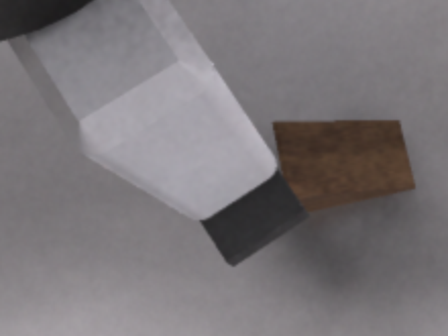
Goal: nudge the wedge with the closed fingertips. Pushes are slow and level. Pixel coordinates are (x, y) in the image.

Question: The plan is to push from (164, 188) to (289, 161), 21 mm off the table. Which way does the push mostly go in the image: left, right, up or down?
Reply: right

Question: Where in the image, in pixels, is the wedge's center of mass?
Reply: (332, 164)

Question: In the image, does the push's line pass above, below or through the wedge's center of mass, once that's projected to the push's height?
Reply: Through it

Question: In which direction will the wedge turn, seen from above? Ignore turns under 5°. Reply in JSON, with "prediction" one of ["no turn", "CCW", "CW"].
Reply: {"prediction": "no turn"}
